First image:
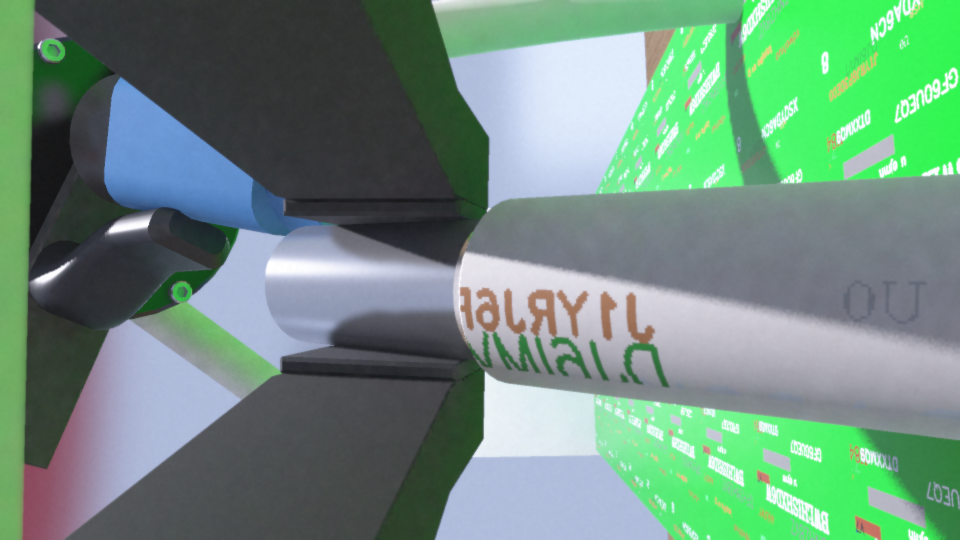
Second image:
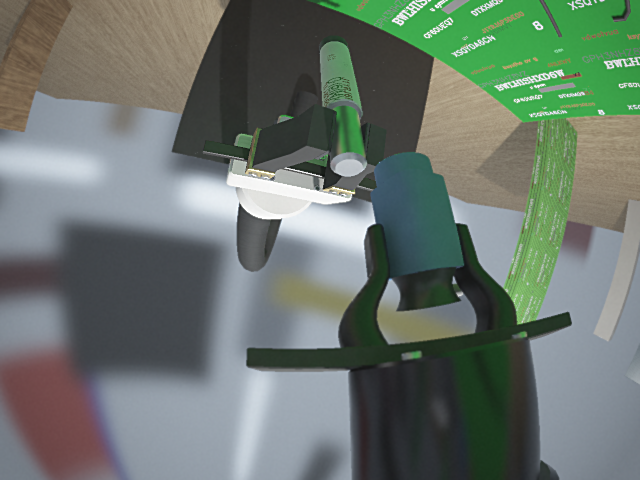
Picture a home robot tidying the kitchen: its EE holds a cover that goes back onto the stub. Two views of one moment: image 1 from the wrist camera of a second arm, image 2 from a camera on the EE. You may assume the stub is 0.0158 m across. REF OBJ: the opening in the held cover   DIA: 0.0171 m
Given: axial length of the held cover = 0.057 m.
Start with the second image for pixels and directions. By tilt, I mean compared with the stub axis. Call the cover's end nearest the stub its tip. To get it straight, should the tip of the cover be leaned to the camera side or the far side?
Lean it 10.7° to the far side.
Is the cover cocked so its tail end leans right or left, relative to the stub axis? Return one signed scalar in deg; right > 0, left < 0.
1.9
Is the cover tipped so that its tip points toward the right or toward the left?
Its tip points toward the left.
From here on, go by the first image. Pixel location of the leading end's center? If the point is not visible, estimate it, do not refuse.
[363, 167]
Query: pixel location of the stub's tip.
[303, 283]
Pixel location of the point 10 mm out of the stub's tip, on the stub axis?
[259, 282]
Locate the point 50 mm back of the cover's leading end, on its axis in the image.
[157, 143]
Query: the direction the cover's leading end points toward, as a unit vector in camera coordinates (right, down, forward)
[0.85, 0.16, -0.51]
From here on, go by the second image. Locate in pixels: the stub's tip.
[349, 168]
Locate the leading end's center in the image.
[402, 166]
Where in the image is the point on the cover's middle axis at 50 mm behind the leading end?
[426, 287]
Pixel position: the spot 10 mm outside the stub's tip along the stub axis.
[351, 187]
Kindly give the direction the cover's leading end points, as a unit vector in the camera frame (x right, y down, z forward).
[-0.11, -0.96, 0.24]
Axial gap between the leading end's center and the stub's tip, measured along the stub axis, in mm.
3.0 mm
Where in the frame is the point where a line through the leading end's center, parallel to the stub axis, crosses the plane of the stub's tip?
[400, 161]
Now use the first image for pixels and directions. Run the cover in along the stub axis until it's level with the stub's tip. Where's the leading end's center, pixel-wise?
[377, 166]
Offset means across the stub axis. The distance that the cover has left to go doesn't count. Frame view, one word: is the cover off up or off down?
up
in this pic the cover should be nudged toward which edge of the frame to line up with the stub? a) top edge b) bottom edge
b
